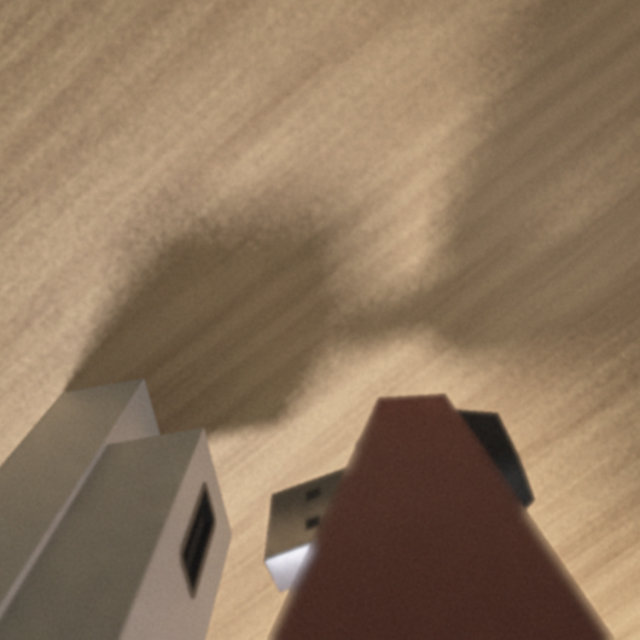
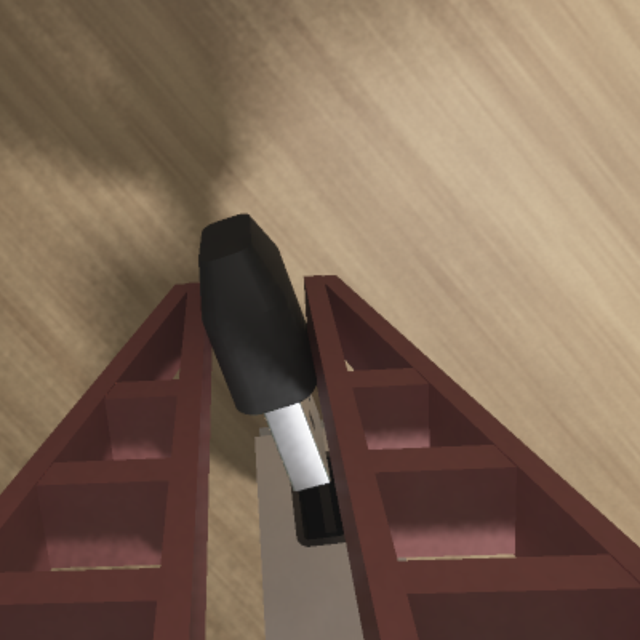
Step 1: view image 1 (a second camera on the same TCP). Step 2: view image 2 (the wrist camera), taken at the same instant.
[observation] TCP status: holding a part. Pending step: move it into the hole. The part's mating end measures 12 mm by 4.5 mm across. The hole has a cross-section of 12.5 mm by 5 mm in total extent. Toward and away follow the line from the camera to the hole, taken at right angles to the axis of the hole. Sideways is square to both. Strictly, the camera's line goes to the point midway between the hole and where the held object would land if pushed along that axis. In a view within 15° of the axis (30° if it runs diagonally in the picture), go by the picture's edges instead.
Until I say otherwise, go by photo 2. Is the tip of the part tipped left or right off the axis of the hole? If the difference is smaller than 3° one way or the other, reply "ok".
right

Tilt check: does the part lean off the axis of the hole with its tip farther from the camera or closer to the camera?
closer

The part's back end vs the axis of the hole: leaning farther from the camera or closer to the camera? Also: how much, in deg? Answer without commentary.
3° farther

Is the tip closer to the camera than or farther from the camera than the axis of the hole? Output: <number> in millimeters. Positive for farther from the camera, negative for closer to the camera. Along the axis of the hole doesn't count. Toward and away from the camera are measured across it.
-3.2

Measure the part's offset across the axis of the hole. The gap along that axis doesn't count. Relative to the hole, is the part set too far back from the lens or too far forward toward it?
Too far forward toward the lens, 3.2 mm.

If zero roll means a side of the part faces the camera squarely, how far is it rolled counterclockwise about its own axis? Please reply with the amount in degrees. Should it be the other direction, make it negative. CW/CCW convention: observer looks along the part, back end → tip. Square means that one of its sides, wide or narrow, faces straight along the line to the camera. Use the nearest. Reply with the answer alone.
-9
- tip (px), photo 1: (274, 540)
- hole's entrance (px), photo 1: (199, 536)
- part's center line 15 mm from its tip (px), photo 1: (395, 497)
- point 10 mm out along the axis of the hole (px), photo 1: (279, 523)
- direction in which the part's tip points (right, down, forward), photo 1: [-0.94, 0.35, 0.04]
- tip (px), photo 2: (307, 451)
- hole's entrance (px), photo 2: (318, 495)
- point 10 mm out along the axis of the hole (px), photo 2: (305, 429)
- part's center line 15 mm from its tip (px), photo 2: (266, 344)
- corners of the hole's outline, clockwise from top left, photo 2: (294, 460), (330, 456), (345, 535), (304, 540)
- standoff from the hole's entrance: 9.7 mm
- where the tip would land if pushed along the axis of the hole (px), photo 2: (319, 516)
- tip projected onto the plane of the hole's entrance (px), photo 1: (192, 553)

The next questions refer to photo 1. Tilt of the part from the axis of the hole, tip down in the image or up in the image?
down

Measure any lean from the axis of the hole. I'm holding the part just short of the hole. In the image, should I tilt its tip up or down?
Up
